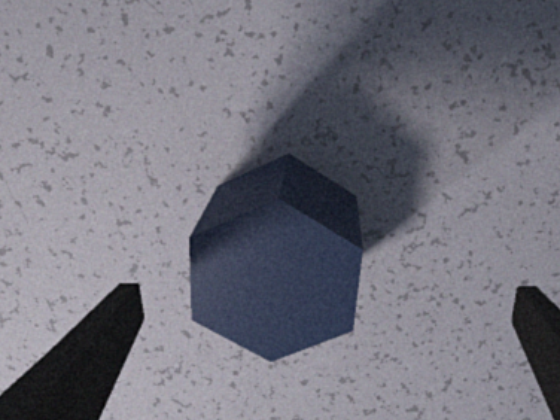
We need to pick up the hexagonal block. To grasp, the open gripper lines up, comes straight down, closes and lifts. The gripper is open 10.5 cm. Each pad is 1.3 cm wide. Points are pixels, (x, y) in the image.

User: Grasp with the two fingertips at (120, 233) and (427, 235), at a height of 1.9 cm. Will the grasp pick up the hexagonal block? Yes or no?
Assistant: Yes
